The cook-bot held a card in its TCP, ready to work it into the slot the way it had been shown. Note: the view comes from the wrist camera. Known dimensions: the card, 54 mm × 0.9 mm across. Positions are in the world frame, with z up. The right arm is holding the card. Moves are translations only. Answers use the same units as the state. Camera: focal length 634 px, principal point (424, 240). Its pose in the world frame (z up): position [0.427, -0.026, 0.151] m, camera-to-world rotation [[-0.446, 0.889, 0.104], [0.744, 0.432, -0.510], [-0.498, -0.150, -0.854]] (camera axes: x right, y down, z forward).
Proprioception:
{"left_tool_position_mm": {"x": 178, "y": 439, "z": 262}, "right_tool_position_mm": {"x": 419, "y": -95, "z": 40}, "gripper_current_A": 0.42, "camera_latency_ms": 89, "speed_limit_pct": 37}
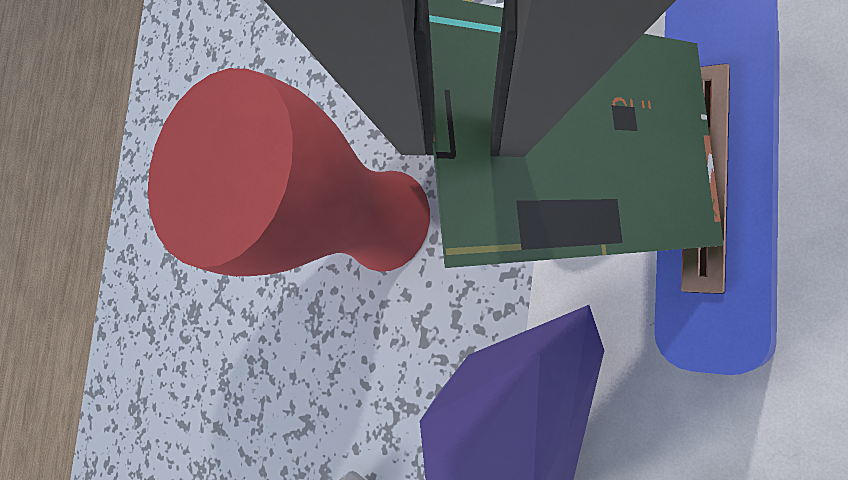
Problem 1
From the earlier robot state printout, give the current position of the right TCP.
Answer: {"x": 419, "y": -95, "z": 40}
